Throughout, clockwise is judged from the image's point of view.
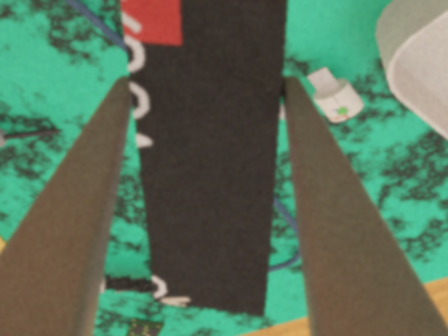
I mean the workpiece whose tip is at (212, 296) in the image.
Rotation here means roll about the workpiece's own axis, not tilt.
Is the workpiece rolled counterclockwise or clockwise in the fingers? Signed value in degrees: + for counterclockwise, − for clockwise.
-8
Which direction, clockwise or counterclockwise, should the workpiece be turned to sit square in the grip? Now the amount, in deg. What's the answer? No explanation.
counterclockwise, 8°
